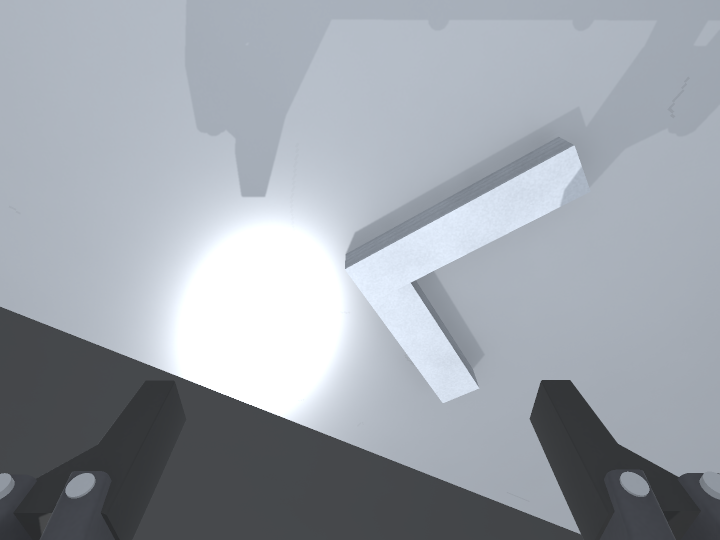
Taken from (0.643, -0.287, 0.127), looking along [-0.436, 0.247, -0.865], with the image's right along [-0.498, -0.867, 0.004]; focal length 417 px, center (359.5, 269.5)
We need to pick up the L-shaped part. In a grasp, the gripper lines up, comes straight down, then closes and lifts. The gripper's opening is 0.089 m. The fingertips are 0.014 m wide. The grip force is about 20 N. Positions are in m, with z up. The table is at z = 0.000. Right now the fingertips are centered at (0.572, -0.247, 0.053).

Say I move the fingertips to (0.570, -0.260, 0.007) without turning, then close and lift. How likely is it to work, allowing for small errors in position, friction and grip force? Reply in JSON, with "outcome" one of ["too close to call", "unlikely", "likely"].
{"outcome": "too close to call"}
